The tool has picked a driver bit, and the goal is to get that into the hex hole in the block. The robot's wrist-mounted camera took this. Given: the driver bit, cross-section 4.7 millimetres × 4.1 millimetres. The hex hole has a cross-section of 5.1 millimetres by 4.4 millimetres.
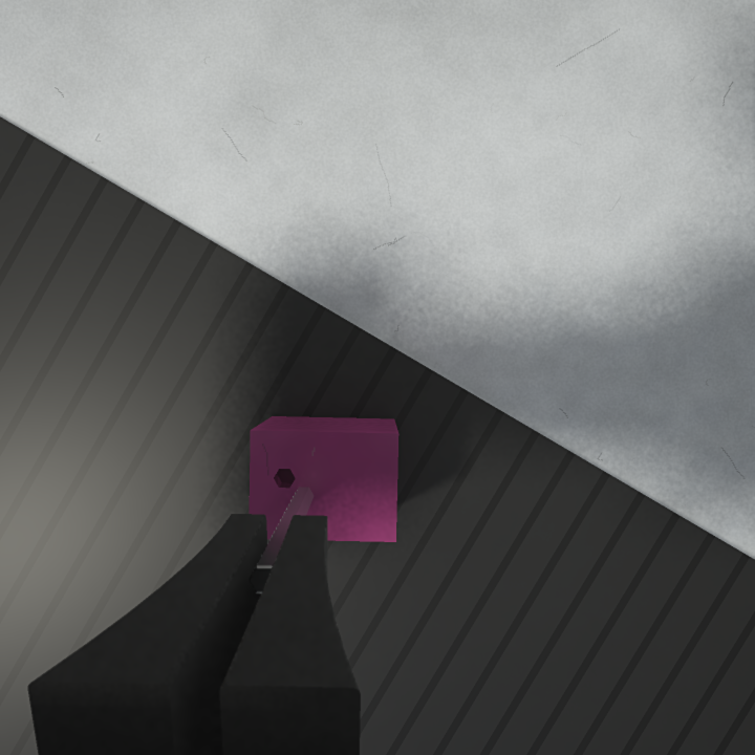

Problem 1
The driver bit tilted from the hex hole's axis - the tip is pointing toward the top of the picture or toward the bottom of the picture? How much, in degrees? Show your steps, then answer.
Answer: Tip at (303, 495)
50 mm back along its center line: (271, 563)
If it were straight, that would be at (271, 562)
The difference has a component of 1.0 px toward the bottom of the picture
At about 6.34 px/mm, that's 1.0 / 6.34 = 0.2 mm
Its tail end leans asin(0.2 / 50) = 0° that way
Final answer: 0 degrees
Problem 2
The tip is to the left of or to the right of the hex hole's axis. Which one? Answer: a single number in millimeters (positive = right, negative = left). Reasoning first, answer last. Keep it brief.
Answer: Tip at (303, 495), hex hole at (284, 478)
Gap along the axis ≈ 1.1 mm
Pushed straight in, it lands at (304, 494)
Its miss has a component of 19.9 px right
Scale that way ≈ 4.34 px/mm
Offset = 19.9 / 4.34 = 4.6 mm
Final answer: 4.6
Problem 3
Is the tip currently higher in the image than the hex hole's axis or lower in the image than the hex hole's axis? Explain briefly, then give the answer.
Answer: Tip at (303, 495), hex hole at (284, 478)
Gap along the axis ≈ 1.1 mm
Pushed straight in, it lands at (304, 494)
Its miss has a component of 16.1 px toward the bottom of the picture
Scale that way ≈ 4.31 px/mm
Offset = 16.1 / 4.31 = 3.7 mm
Final answer: Lower
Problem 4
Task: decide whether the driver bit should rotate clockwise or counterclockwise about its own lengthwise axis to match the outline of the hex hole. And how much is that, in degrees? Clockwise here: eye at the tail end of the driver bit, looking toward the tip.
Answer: 0 degrees
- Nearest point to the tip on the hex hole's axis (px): (283, 479)
